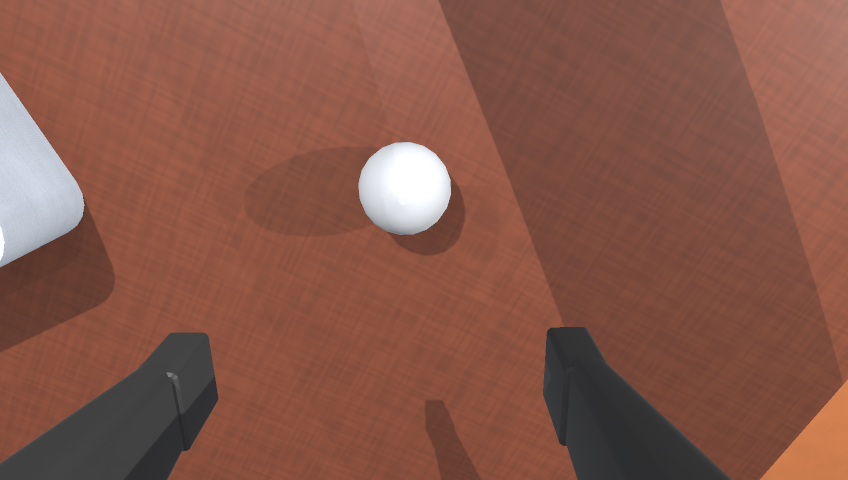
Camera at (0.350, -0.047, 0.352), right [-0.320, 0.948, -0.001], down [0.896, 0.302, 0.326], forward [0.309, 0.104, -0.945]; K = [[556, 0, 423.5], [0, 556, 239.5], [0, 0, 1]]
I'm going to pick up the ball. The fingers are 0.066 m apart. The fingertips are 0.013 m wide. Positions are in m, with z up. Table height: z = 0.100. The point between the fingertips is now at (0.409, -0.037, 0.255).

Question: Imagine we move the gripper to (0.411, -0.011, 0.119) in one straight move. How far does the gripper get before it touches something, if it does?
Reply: About 0.126 m

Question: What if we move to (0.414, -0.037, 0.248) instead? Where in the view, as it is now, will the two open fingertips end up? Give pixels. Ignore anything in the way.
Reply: (222, 367) and (527, 363)

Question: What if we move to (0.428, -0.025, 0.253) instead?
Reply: (252, 445) and (557, 441)
